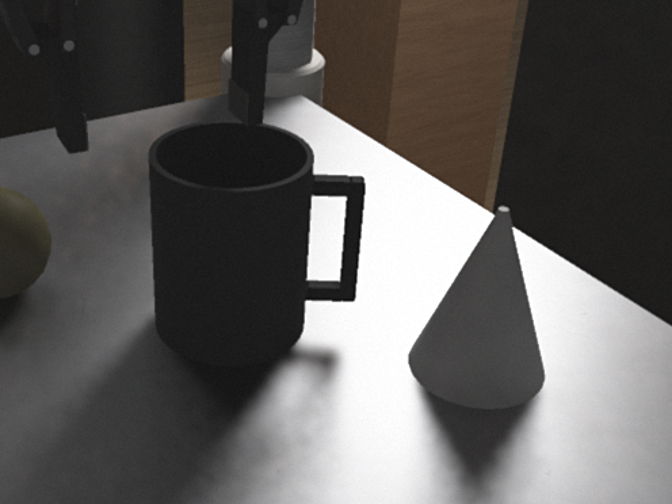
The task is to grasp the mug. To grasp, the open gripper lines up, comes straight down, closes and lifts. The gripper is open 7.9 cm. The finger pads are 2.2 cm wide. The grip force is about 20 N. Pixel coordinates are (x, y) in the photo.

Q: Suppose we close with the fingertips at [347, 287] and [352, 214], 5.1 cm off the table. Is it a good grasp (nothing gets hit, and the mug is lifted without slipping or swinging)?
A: Yes
